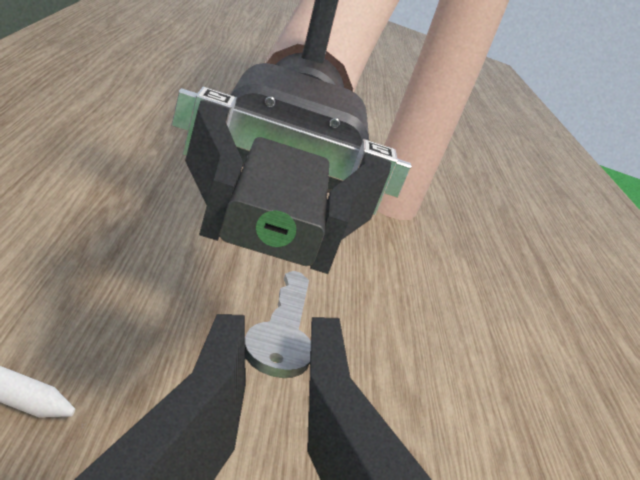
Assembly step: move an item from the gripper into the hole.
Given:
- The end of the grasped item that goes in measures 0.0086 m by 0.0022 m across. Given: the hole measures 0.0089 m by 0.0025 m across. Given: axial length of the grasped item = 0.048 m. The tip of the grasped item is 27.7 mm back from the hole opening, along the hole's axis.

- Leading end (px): (296, 274)
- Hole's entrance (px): (276, 228)
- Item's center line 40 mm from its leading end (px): (277, 352)
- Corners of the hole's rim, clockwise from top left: (265, 222), (288, 229), (286, 235), (263, 228)
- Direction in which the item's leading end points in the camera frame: [0.10, -0.49, 0.86]
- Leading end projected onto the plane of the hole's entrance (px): (301, 237)
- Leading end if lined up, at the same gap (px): (268, 265)
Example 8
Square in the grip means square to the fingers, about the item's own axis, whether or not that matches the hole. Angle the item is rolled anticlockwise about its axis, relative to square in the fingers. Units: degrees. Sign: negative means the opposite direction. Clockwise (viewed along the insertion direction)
-13
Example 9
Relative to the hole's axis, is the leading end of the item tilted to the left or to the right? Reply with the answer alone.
Right
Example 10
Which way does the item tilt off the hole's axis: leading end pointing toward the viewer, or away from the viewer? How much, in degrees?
Toward, 4 degrees
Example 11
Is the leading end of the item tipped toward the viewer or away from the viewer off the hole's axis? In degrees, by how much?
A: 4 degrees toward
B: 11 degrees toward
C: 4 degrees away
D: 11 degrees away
A
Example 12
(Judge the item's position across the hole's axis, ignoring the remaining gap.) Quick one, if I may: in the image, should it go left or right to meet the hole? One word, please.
left
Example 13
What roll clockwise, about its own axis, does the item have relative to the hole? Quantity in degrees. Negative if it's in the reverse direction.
-3
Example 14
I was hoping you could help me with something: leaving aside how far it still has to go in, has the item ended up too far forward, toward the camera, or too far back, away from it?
back
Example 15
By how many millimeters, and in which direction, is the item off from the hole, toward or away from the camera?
1.4 mm away from the camera
